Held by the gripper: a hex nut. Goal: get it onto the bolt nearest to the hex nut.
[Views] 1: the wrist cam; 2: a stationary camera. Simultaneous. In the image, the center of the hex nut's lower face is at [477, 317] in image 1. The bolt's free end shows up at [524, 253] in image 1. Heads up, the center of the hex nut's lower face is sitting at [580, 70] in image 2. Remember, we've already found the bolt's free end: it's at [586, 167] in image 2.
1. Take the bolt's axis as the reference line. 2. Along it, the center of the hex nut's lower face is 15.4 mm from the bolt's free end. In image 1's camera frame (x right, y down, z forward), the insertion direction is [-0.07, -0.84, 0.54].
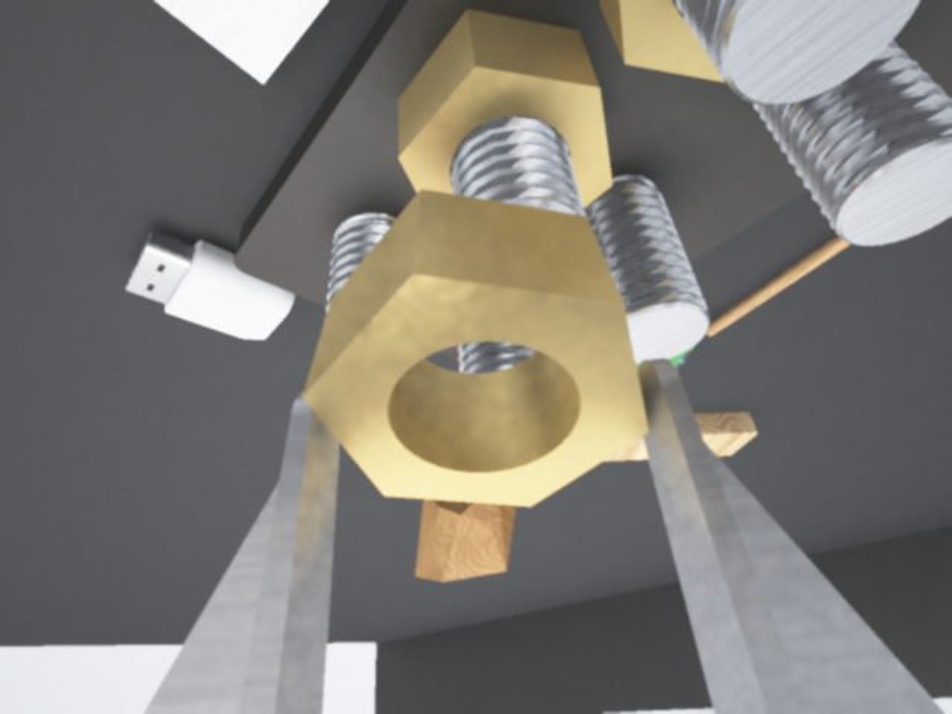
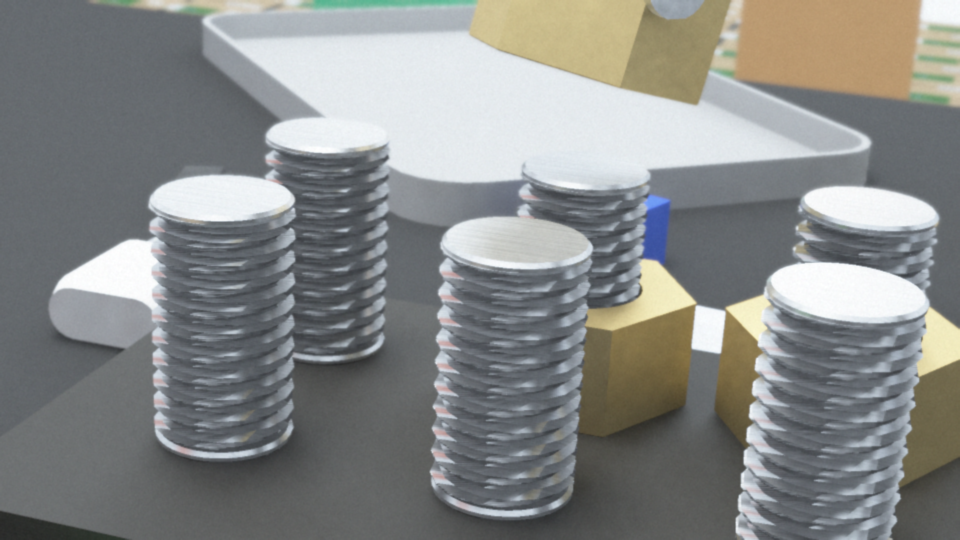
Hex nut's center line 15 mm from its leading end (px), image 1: [482, 385]
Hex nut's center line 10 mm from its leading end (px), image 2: [597, 16]
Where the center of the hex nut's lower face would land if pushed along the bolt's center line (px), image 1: [470, 245]
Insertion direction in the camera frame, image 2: [-0.05, 0.94, 0.34]
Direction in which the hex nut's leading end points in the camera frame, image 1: [-0.04, -0.66, 0.75]
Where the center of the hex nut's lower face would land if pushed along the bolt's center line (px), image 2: [574, 152]
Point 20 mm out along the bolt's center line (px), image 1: [540, 347]
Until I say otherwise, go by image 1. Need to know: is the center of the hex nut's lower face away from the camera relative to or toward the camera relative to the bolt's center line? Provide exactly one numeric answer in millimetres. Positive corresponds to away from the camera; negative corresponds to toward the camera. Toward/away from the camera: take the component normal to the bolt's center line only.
-4
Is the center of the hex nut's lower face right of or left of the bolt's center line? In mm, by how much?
9 mm left
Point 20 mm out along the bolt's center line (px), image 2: [594, 56]
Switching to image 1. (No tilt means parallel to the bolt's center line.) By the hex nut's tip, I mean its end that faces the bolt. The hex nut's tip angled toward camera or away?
away
